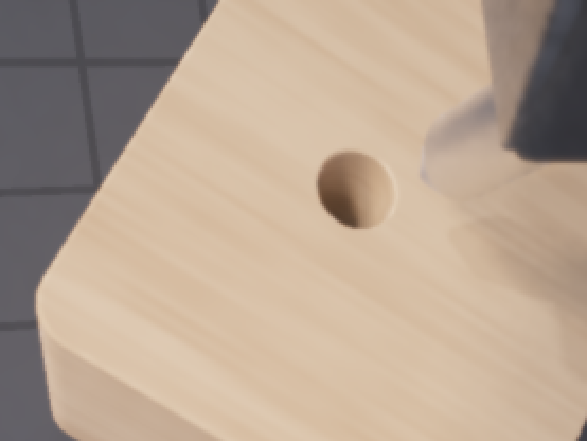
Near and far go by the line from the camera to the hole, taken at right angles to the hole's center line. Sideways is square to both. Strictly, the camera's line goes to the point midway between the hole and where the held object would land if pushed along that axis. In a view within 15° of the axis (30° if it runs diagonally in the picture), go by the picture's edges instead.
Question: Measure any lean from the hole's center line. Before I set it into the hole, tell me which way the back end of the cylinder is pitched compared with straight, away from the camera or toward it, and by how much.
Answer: Toward the camera by 3°

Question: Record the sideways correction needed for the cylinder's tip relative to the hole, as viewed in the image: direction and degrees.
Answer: Right, 15°

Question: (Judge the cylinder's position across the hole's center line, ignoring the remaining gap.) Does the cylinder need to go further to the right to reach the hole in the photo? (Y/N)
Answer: N

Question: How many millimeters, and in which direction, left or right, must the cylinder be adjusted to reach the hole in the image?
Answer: 5.9 mm, left

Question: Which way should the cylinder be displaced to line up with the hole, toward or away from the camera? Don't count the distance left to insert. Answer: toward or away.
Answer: away

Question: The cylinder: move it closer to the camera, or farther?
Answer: Farther
